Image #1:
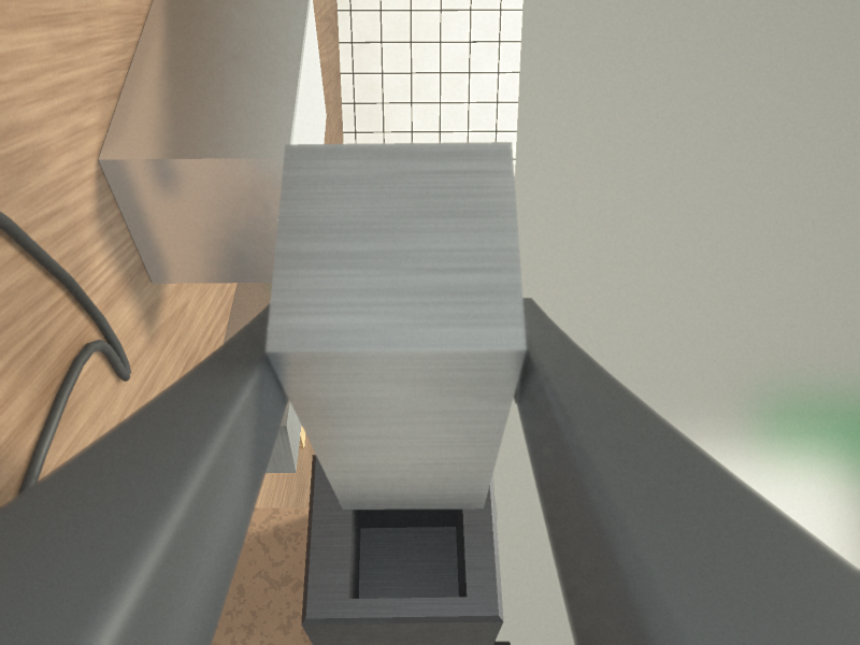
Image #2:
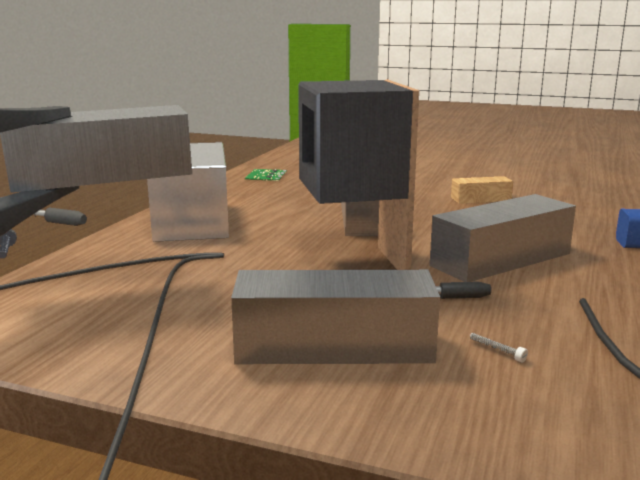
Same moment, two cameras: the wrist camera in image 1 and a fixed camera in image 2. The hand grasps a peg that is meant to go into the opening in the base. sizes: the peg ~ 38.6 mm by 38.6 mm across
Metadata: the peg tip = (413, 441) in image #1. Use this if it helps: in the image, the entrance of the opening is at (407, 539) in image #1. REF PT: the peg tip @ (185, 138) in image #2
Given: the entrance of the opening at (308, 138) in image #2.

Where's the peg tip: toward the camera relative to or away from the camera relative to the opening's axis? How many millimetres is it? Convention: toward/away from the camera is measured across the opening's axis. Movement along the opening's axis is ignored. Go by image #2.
away, 2.6 mm
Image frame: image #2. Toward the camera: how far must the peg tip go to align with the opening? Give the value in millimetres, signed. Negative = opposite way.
2.6
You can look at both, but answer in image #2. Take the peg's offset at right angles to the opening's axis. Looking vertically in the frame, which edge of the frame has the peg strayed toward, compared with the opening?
The top edge
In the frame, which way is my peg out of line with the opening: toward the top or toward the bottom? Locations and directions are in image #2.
top
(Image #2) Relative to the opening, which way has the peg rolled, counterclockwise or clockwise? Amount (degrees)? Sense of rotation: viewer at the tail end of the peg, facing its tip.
clockwise, 1°
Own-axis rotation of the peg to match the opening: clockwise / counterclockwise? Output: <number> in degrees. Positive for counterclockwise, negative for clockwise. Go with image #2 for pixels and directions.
1
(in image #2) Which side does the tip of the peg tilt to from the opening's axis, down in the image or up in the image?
up
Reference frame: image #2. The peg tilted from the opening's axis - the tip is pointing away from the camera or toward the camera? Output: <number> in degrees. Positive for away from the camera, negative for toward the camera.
7
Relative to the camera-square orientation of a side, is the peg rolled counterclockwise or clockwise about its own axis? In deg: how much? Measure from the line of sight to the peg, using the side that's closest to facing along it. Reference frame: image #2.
clockwise, 12°
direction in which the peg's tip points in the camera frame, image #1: [0.01, 0.44, 0.90]
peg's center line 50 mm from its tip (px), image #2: (105, 145)
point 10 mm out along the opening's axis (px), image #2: (293, 139)
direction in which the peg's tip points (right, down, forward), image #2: [0.94, -0.13, 0.31]
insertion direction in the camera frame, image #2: [0.98, -0.07, 0.20]
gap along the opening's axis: 81.2 mm
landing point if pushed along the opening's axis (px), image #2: (307, 134)
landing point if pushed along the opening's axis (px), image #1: (413, 531)
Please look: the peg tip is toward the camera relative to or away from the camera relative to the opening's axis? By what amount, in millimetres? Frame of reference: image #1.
away, 3.1 mm
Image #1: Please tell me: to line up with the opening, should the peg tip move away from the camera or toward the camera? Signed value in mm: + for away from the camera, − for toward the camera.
-3.1
